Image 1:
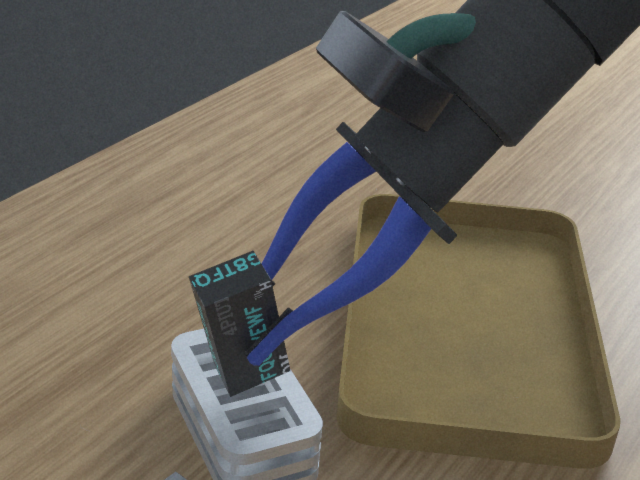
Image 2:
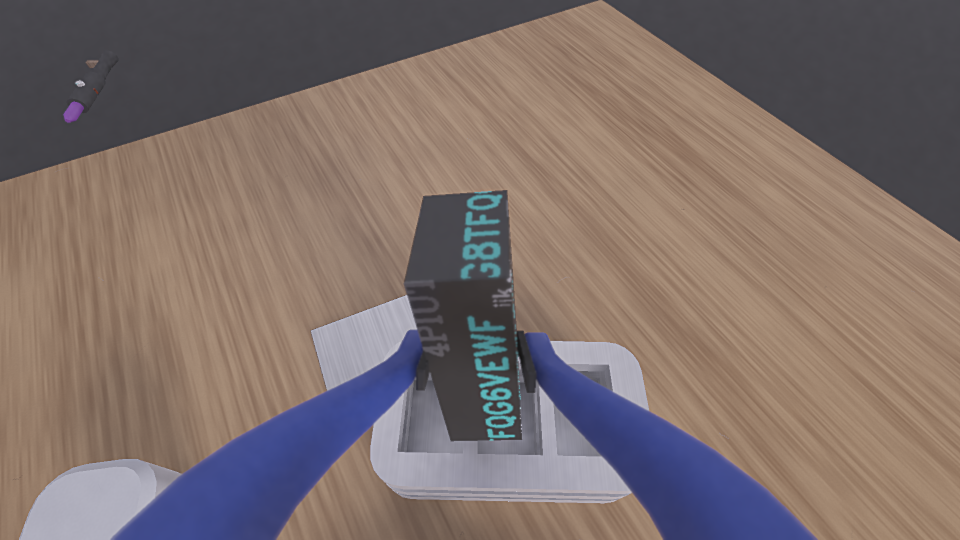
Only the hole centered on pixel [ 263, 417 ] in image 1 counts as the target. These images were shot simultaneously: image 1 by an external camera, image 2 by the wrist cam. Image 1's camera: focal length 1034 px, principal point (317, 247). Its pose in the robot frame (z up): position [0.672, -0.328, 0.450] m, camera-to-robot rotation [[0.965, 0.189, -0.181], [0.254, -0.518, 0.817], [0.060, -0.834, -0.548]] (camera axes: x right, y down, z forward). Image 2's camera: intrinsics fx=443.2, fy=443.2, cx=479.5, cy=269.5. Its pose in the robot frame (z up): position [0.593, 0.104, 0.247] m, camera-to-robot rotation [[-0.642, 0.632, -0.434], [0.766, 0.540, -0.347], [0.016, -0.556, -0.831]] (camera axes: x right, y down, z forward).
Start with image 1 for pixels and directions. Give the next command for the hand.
Swing the held part's top 10 degrees to the right and 12 degrees away from the viewer, pivoting on its lower end. Shift the held part 6.6 mm to the right and 18.7 mm toward the viewer. Then guide it straight in.
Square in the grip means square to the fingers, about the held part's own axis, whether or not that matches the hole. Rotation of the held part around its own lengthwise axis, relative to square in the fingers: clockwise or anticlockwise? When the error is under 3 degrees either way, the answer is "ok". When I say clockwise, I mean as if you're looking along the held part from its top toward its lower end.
ok
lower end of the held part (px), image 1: (252, 369)
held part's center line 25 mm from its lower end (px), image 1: (244, 339)
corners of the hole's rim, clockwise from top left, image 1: (224, 411), (285, 395), (303, 424), (239, 441)
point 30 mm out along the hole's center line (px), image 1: (265, 373)
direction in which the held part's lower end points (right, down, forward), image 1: [0.11, 0.70, 0.71]
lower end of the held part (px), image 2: (487, 393)
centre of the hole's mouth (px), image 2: (433, 404)
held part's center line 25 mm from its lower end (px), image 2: (480, 349)
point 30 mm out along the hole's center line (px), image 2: (427, 376)
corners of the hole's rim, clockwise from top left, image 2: (407, 360), (466, 361), (463, 453), (397, 452)
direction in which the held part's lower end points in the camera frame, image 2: [0.10, 0.74, 0.67]
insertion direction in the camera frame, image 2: [-0.02, 0.56, 0.83]
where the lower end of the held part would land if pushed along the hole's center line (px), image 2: (485, 408)
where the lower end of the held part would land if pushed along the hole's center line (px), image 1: (251, 393)
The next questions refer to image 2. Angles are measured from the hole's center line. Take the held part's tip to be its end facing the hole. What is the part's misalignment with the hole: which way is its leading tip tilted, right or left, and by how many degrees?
Right, 5 degrees
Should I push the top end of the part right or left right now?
Right
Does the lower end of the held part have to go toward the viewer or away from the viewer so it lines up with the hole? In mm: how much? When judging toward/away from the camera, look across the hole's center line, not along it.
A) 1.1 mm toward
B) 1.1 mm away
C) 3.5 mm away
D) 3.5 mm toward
C
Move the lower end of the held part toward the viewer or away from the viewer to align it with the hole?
away
